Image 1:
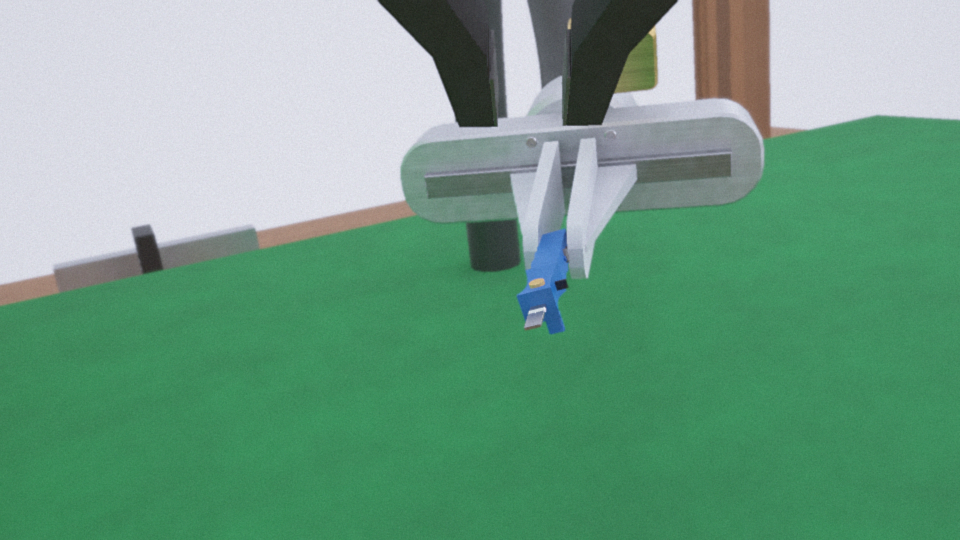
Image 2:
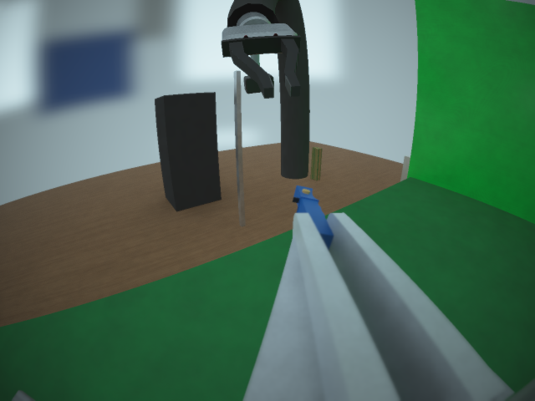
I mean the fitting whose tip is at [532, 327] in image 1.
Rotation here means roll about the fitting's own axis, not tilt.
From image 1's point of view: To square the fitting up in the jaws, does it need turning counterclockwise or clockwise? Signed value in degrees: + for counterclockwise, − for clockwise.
-11.8
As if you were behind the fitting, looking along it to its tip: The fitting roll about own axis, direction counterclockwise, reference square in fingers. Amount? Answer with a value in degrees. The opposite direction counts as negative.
-11.8
